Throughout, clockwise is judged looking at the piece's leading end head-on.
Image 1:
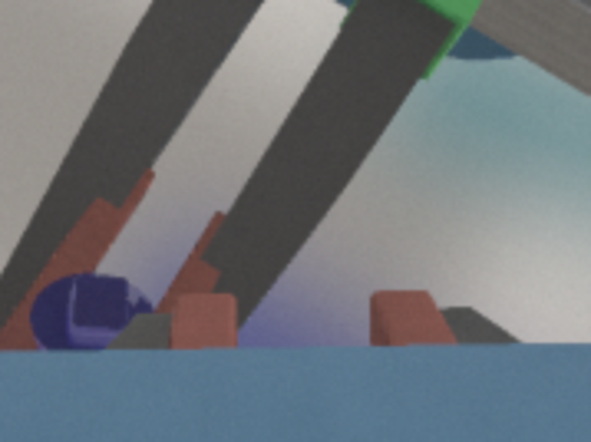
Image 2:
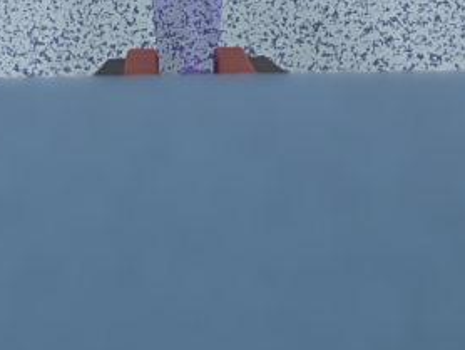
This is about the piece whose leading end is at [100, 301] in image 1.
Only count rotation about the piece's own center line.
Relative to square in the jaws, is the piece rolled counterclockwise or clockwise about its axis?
Counterclockwise
